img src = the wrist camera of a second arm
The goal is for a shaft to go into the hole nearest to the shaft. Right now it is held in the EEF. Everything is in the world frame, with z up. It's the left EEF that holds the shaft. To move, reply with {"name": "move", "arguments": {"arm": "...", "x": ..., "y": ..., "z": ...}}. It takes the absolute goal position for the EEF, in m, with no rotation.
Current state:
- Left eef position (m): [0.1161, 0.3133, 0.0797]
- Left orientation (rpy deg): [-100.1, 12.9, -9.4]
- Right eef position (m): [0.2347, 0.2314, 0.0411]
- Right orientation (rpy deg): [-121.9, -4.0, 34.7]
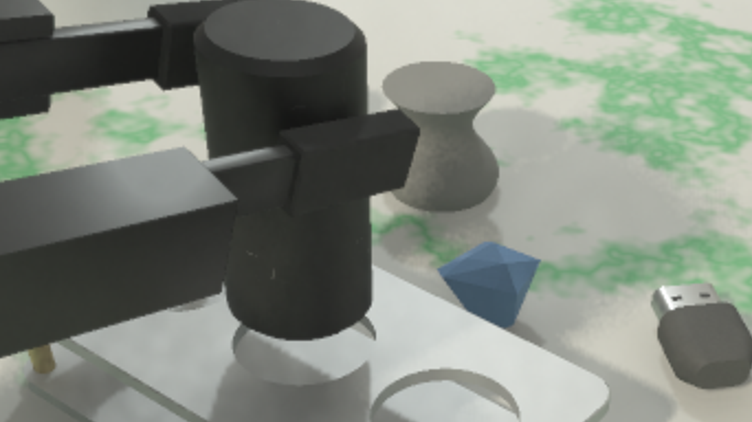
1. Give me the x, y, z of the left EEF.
[0.1161, 0.3133, 0.0797]

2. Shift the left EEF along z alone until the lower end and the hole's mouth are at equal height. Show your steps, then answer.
Now at [0.1161, 0.3133, 0.0797]
Move by [0.0000, 0.0000, -0.0095]
x: 0.1161 + 0.0000 = 0.1161
y: 0.3133 + 0.0000 = 0.3133
z: 0.0797 - 0.0095 = 0.0702
So: {"name": "move", "arguments": {"arm": "left", "x": 0.1161, "y": 0.3133, "z": 0.0702}}
